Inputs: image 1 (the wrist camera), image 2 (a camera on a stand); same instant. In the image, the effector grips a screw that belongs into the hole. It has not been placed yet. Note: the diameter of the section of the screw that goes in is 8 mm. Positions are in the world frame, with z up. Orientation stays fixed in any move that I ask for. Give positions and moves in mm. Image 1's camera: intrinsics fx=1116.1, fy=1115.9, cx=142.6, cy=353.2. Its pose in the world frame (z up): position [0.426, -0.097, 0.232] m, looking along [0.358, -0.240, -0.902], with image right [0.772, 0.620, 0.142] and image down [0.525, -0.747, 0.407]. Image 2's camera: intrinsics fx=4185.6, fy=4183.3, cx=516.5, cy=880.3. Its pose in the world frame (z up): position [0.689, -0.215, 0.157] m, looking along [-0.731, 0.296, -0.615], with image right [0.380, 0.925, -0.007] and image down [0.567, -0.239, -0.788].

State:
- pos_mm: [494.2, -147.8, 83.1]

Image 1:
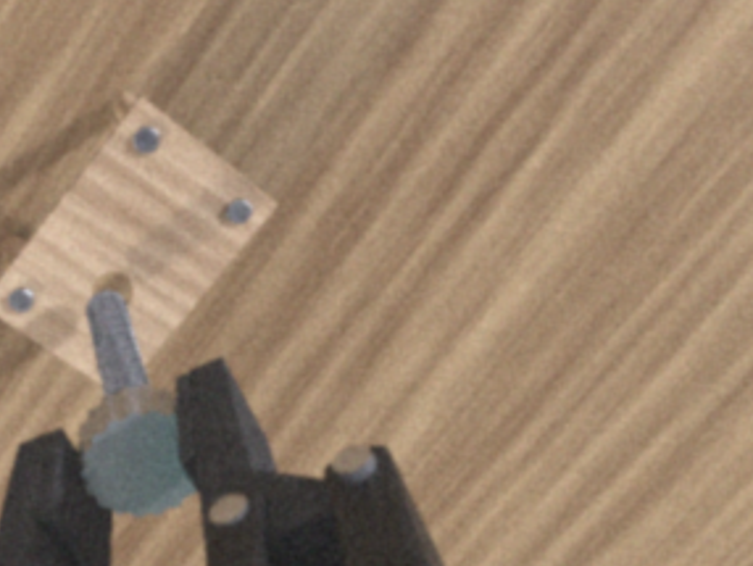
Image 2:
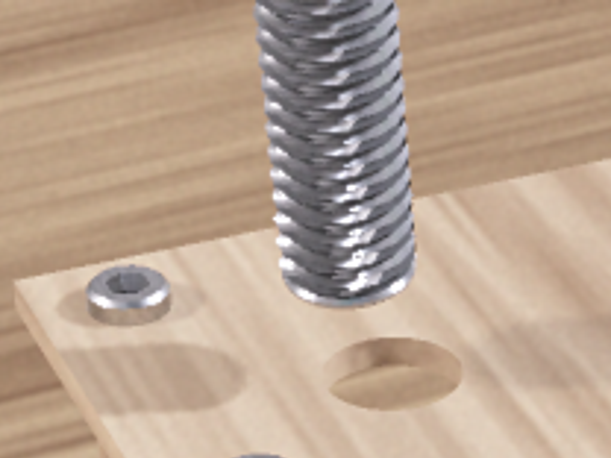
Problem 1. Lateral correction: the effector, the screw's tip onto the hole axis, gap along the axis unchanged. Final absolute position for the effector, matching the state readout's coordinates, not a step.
[495.2, -145.8, 83.1]
